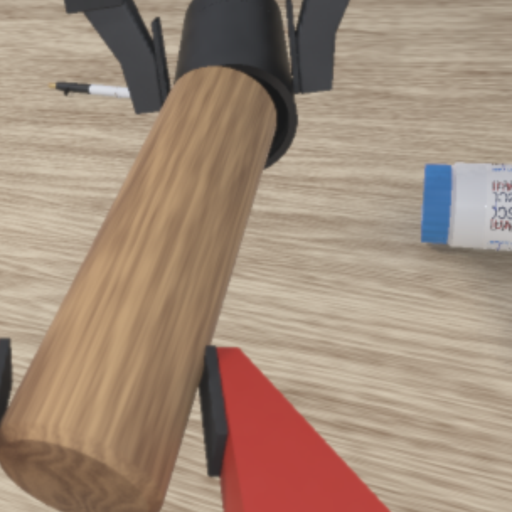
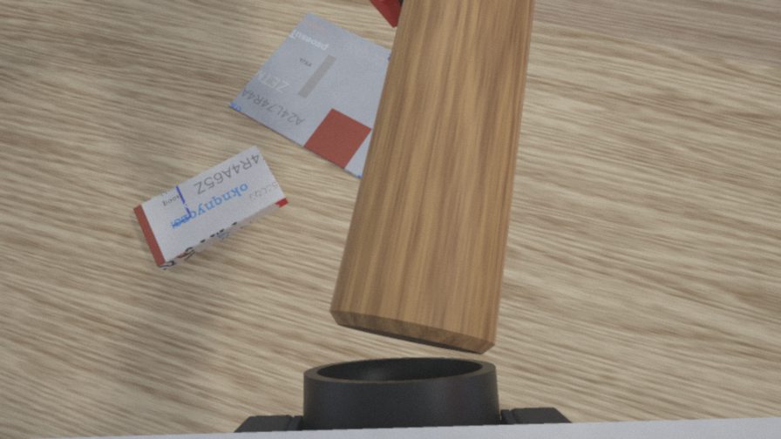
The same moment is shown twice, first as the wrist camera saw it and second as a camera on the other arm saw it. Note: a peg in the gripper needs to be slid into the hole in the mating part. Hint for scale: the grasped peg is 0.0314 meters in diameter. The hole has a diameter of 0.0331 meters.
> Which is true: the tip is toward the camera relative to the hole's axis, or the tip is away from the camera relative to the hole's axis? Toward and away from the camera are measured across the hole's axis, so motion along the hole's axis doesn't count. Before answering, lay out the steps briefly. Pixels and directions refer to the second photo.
The second photo: tip at (408, 339), hole at (399, 367)
The first photo: tip at (222, 111), hole at (232, 123)
Let g be the gap along the axis, d the offset away from the second photo's camera, and s the offset to the right in the second photo
s ≈ 2.0 mm
In the second photo it looks 4.9 mm out along the axis: 0.99 g + 0.12 d = 4.9
In the first photo it looks -3.5 mm out along the axis: 0.48 g + 0.87 d + 0.1 s = -3.5
Solving: g = 5.9 mm, d = -7.5 mm
Answer: Toward

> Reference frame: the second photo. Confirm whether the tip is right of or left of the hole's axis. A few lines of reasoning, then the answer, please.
Tip at (408, 339), hole at (399, 367)
Gap along the axis ≈ 5.9 mm
Pushed straight in, it lands at (409, 372)
Its miss has a component of 10.3 px right
Scale that way ≈ 5.17 px/mm
Offset = 10.3 / 5.17 = 2.0 mm
Answer: Right

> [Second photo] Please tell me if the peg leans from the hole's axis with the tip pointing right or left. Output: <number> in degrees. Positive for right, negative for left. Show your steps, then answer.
Tip at (408, 339)
50 mm back along its center line: (449, 111)
If it were straight, that would be at (398, 97)
The difference has a component of 51.9 px right
At about 4.56 px/mm, that's 51.9 / 4.56 = 11.4 mm
Its back end leans asin(11.4 / 50) = 13° that way, so its tip points left
Answer: -13
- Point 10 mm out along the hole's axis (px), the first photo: (232, 140)
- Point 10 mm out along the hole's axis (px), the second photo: (397, 316)
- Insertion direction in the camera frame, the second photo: [0.04, 0.97, -0.23]
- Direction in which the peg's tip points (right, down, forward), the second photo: [-0.20, 0.93, -0.31]
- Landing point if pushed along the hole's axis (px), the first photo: (222, 101)
